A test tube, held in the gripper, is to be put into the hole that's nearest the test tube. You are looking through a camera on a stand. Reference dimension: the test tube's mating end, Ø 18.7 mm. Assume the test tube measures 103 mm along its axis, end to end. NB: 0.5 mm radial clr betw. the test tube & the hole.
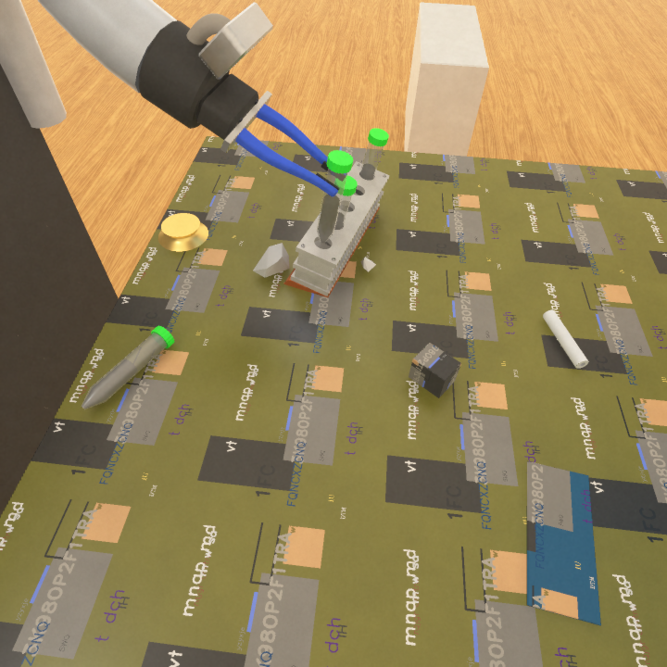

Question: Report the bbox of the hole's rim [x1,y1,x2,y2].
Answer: [314, 236, 332, 249]
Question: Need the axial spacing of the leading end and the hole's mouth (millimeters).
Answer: 1.6
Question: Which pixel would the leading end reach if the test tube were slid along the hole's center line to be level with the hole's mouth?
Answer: [322, 243]
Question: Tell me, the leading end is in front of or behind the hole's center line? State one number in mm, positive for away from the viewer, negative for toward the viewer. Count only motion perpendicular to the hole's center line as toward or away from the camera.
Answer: -1.7
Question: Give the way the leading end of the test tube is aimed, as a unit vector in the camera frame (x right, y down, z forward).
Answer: [-0.18, 0.60, 0.78]
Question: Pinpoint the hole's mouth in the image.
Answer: [323, 242]
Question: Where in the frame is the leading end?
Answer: [322, 242]
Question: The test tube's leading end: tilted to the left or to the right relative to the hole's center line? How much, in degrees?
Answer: 1° right
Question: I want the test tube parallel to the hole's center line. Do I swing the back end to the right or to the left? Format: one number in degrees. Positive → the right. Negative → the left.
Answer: 1
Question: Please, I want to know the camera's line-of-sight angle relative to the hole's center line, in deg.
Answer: 47
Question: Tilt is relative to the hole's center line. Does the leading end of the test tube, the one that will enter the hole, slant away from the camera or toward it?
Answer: toward
